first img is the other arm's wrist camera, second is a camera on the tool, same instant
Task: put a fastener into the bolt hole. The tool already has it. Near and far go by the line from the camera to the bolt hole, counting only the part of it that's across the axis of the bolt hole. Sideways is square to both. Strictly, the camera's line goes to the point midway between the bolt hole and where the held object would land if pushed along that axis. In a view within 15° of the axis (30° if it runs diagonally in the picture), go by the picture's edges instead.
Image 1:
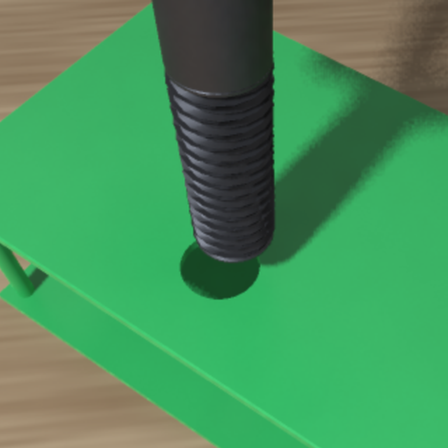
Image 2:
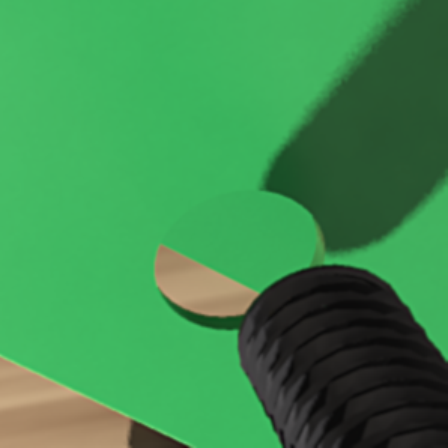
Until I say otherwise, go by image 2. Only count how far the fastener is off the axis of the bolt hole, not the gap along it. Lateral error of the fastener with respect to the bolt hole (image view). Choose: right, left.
Right
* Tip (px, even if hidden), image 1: (234, 232)
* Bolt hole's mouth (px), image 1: (220, 265)
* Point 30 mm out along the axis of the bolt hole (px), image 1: (205, 158)
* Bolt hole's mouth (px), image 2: (239, 261)
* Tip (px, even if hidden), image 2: (319, 331)
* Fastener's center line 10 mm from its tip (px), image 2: (365, 406)
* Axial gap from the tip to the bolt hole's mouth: 11.0 mm
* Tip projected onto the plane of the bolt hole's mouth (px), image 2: (277, 259)
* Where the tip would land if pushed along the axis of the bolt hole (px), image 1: (237, 266)
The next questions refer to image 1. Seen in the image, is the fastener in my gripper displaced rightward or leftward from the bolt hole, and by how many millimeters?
Rightward, 3.6 mm
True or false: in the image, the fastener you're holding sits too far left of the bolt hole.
False
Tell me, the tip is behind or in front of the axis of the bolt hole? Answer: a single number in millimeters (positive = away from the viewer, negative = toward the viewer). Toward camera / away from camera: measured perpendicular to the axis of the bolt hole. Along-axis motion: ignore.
-0.6
